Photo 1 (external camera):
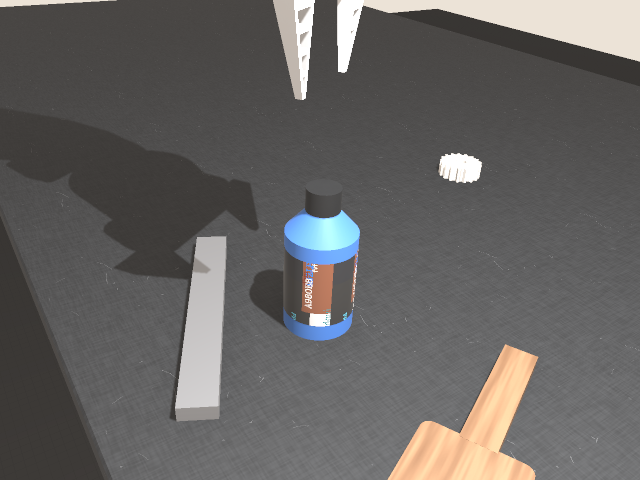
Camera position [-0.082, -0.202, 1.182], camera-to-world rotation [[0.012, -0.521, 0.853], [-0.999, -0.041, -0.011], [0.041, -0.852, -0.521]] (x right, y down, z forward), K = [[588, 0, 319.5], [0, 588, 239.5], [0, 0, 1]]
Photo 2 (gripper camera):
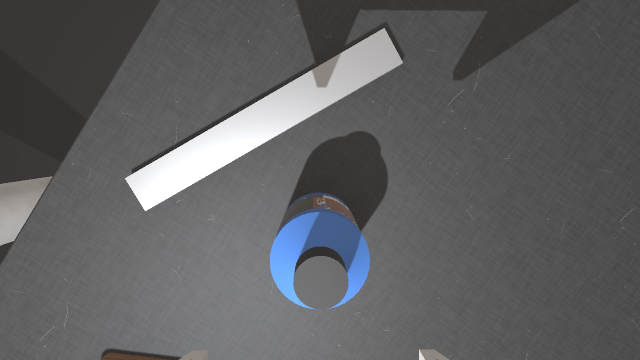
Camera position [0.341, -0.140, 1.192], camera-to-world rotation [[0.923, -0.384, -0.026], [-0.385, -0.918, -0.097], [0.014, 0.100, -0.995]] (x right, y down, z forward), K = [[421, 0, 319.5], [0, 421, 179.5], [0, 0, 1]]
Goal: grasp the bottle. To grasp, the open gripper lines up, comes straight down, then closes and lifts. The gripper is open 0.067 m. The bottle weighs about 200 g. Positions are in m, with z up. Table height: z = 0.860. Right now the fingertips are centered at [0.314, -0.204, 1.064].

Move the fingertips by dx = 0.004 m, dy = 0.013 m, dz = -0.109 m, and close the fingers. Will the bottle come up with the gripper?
No.

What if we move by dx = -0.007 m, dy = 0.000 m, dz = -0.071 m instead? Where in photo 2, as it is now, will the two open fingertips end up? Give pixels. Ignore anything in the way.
[231, 287] and [368, 287]
